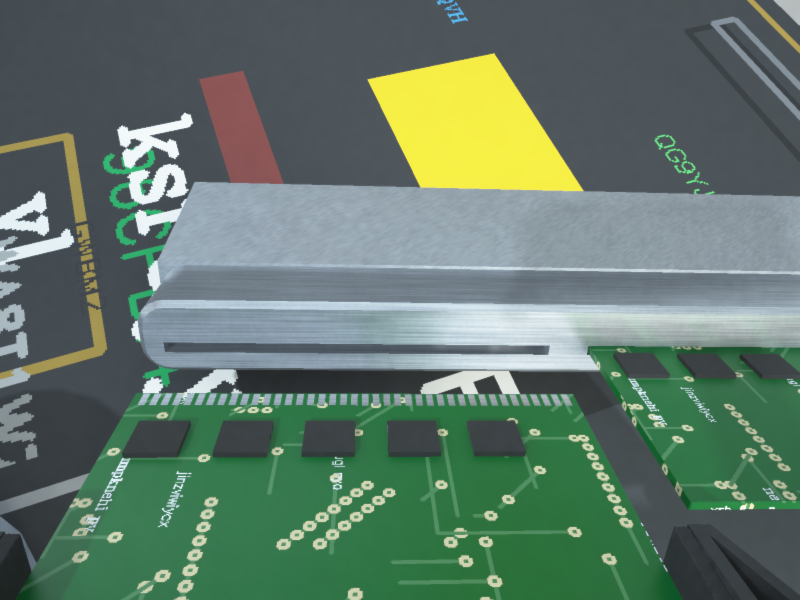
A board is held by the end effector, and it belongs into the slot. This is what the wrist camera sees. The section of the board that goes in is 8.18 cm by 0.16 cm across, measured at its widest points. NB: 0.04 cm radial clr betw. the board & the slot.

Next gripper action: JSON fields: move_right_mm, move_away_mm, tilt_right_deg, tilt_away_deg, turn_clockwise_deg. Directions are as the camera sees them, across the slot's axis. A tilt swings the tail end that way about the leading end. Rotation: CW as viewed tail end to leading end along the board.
{"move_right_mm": 0.1, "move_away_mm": 0.1, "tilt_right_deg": 0, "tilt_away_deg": 0, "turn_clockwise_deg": 0}
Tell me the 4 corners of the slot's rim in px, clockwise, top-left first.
[169, 342], [544, 345], [543, 354], [170, 352]
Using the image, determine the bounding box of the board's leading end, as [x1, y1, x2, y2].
[147, 392, 562, 400]
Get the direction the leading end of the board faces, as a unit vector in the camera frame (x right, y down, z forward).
[-0.05, -0.43, 0.90]
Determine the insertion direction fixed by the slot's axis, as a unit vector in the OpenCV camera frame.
[-0.05, -0.43, 0.90]
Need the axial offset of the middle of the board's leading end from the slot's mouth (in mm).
18 mm
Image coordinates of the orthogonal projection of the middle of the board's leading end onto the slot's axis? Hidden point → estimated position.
[359, 396]
